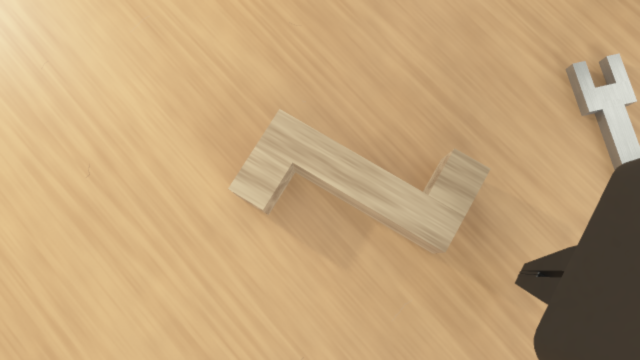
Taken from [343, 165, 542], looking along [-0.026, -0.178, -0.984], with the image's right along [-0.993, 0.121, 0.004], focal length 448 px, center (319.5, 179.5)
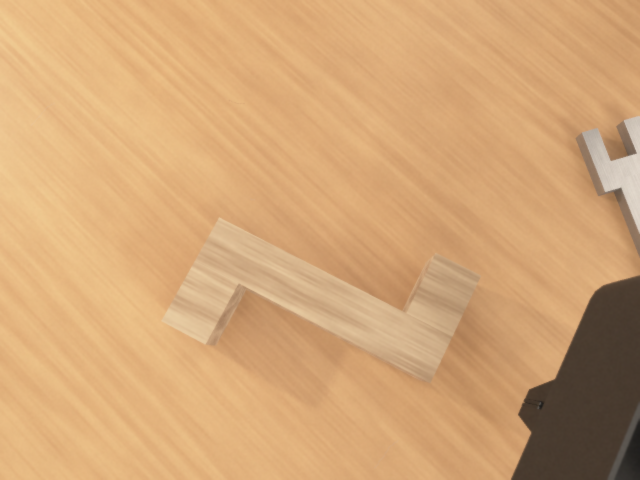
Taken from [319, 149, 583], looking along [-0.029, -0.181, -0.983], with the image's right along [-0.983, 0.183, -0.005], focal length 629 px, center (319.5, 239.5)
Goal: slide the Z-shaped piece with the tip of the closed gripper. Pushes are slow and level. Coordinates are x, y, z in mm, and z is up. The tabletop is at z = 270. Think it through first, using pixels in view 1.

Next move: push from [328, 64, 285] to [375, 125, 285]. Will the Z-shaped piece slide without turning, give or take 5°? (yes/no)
Center of mass: [357, 183]
Path: [322, 90] to [254, 197]
Looking along the push, its line passes 47 mm right of the center of mass.
Pushing on the right turns it counterclockwise.
Answer: no
